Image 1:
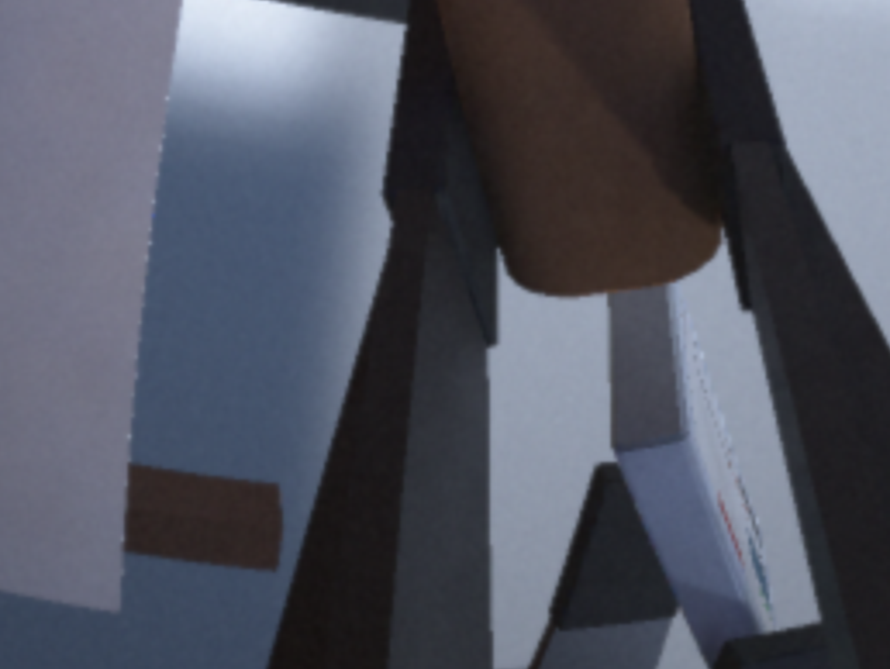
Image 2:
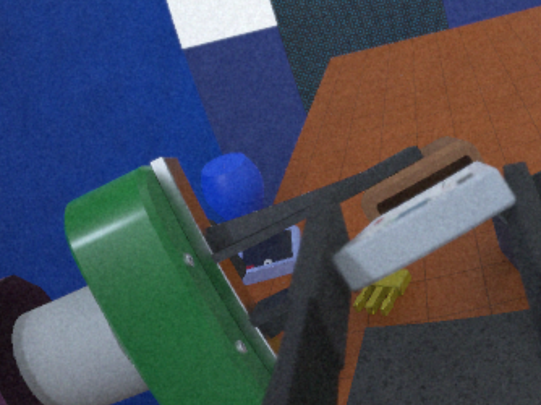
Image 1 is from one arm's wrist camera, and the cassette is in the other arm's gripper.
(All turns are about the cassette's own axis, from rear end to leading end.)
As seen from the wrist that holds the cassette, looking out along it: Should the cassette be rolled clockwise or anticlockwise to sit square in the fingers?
clockwise
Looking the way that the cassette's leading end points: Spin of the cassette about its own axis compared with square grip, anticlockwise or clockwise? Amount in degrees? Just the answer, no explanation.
anticlockwise, 22°
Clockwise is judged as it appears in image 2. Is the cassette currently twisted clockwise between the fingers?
no
